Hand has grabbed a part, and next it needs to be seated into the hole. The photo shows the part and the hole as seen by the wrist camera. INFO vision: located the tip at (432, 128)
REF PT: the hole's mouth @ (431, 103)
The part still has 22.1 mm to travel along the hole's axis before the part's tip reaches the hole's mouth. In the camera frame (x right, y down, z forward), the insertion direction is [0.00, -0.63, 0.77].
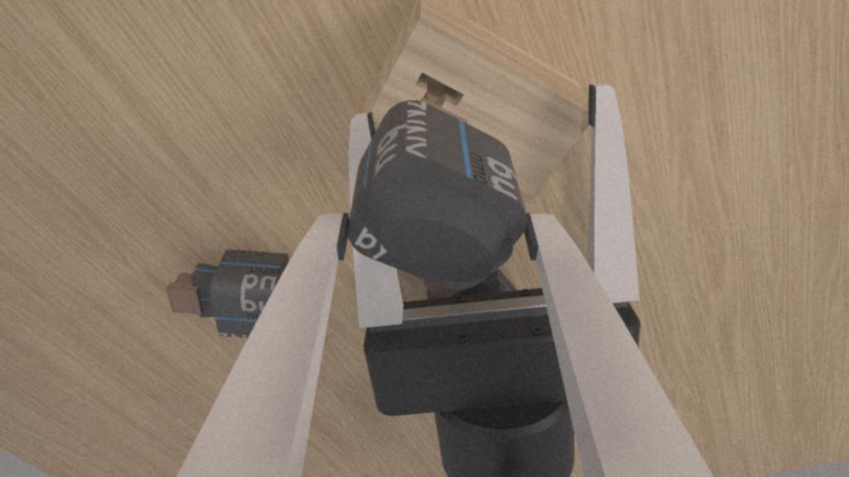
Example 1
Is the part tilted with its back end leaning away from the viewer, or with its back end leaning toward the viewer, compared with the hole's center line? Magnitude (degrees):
toward, 0.5°
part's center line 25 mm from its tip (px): (433, 161)
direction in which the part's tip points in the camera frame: [-0.01, -0.63, 0.78]
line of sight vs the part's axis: 27.0°
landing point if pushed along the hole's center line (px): (431, 103)
